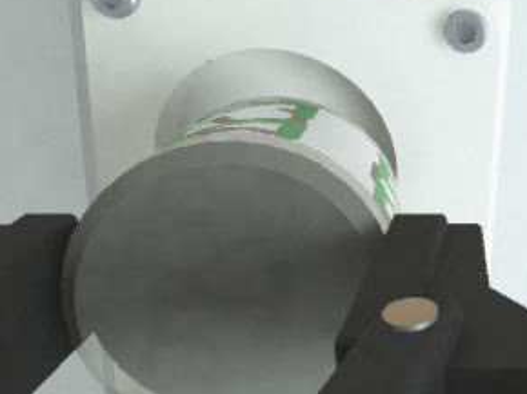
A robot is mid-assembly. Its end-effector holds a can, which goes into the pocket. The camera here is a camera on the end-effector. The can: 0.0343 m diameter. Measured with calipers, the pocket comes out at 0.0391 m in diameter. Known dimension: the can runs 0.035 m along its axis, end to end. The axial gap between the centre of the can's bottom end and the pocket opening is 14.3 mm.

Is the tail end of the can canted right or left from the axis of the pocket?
Right
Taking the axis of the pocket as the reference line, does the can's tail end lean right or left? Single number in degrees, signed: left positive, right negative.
-10
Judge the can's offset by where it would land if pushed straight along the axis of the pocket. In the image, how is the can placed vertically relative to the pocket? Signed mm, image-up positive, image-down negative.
-1.5 mm
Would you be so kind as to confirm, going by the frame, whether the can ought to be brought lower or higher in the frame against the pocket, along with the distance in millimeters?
Higher, 1.5 mm
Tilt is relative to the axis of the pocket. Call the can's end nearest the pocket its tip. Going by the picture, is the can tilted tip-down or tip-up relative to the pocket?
tip-down
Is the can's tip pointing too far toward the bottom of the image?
Yes
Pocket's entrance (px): (276, 165)
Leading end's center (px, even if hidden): (281, 209)
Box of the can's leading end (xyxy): [172, 108, 386, 304]
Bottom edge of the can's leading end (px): (291, 304)
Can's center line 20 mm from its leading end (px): (257, 254)
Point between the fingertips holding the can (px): (244, 270)
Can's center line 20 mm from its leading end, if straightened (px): (230, 274)
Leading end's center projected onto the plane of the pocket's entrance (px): (309, 173)
